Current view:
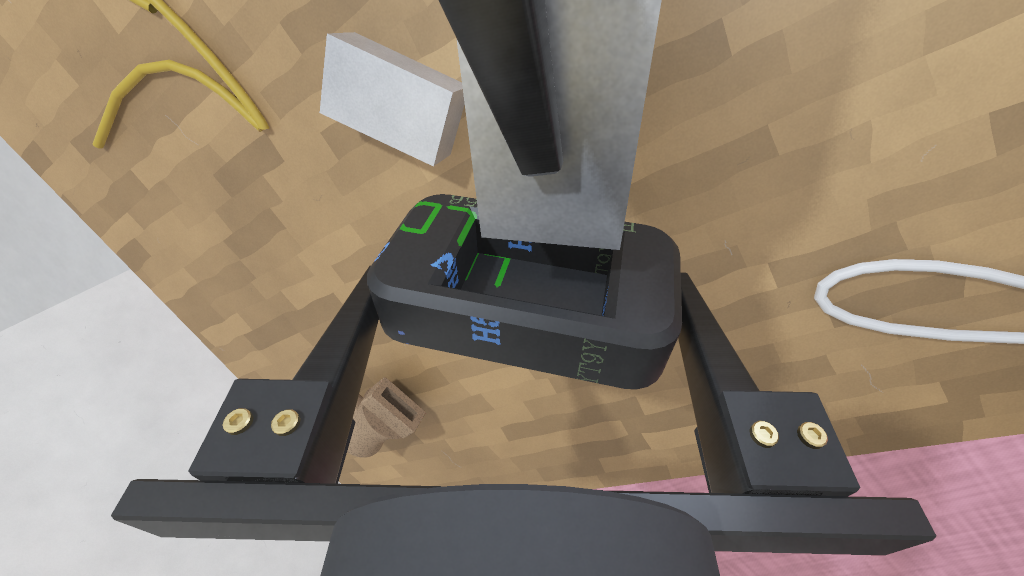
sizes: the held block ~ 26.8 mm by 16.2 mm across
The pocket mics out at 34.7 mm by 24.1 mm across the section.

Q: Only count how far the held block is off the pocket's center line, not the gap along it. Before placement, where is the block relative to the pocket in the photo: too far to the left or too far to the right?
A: It's too far to the right.
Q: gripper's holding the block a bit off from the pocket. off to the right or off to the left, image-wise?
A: to the right
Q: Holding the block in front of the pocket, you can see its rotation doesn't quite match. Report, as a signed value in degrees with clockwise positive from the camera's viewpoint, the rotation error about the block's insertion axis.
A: -3 degrees
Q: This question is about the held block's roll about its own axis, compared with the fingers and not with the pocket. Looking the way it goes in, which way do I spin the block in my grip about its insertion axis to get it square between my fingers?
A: Clockwise
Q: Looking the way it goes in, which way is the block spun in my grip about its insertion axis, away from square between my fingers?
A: Counterclockwise
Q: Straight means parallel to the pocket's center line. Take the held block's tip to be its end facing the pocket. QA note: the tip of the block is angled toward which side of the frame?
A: Right
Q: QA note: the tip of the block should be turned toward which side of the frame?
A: Left
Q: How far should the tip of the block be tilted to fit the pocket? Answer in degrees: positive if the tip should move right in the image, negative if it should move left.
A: -3°
